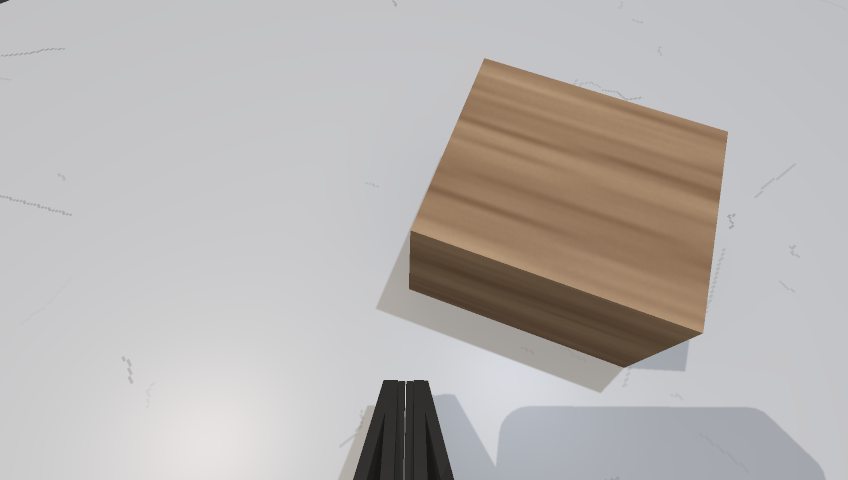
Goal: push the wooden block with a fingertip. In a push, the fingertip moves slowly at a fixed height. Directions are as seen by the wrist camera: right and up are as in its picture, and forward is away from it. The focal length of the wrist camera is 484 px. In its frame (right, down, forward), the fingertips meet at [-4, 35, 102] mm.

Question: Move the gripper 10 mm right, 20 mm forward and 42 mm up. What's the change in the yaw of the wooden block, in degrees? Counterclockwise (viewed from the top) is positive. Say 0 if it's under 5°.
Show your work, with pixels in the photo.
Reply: The push goes from [405, 404] to [448, 211].
In the photo, it goes mostly up.
The center of mass is at [555, 216]. Projected to the push's height, it's at [550, 224].
The push's line passes left of the center of mass.
Pushing up, left of the center of mass, turns it clockwise.
Answer: -27
